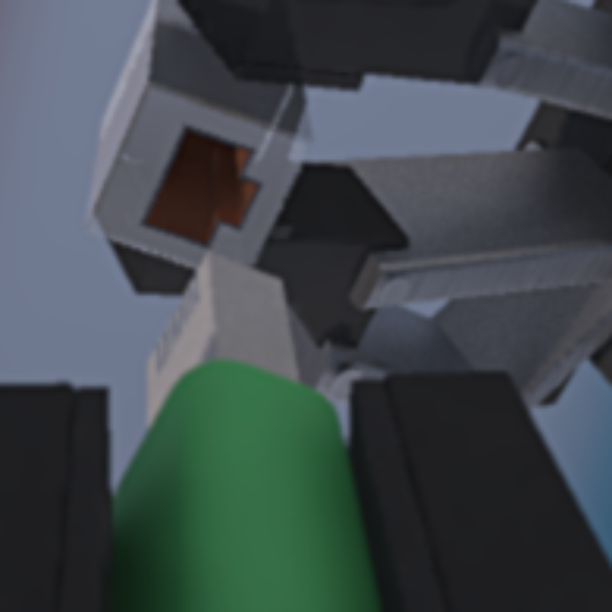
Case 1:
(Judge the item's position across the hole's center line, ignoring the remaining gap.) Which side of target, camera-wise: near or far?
Near.
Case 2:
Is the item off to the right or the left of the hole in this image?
The right
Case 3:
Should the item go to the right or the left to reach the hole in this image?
The left
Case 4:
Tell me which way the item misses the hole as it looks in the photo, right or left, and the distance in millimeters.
Right, 1.6 millimeters
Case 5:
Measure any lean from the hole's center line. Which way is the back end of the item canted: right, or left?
It's canted right.
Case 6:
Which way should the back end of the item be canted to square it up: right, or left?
It should be canted left.
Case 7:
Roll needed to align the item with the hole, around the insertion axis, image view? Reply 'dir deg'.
ccw 4
